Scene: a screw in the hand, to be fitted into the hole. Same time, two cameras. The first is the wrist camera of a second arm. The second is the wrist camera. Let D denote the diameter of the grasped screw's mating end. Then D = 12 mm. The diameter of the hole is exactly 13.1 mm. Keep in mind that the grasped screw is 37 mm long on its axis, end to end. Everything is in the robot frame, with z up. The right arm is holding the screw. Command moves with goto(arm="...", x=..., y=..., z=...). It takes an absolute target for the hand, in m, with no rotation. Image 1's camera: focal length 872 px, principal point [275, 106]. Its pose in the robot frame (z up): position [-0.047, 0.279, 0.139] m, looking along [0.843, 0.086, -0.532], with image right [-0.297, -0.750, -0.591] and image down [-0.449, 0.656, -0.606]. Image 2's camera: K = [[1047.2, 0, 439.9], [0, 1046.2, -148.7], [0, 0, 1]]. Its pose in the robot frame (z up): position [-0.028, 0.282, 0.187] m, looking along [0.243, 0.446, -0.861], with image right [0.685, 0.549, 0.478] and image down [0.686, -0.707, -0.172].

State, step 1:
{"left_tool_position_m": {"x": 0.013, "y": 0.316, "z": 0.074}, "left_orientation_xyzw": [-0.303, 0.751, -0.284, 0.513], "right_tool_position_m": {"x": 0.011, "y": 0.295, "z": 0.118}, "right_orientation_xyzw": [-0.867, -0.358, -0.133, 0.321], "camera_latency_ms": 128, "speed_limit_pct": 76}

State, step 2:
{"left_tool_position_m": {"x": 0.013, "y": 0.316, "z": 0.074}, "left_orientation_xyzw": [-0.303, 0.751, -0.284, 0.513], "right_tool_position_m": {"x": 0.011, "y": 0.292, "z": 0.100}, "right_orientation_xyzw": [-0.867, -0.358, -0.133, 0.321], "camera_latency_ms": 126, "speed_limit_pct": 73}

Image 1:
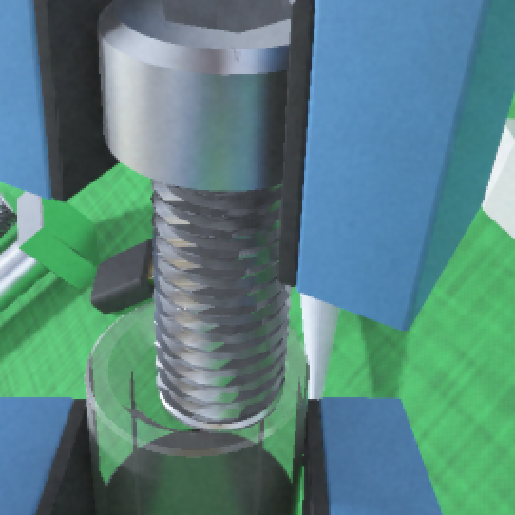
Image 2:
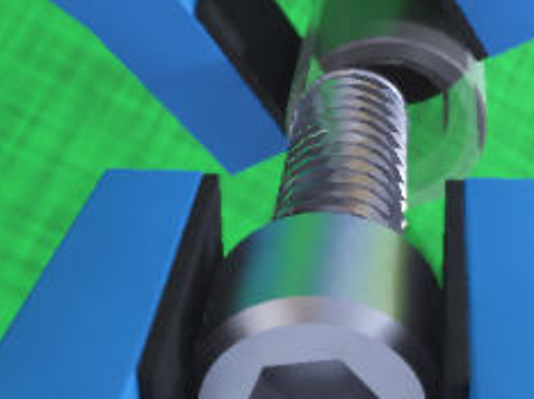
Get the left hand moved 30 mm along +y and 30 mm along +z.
goto(arm="left", x=0.013, y=0.346, z=0.104)
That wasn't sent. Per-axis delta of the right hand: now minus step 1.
{"x": 0.000, "y": -0.003, "z": -0.018}
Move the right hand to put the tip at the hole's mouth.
goto(arm="right", x=0.015, y=0.293, z=0.101)
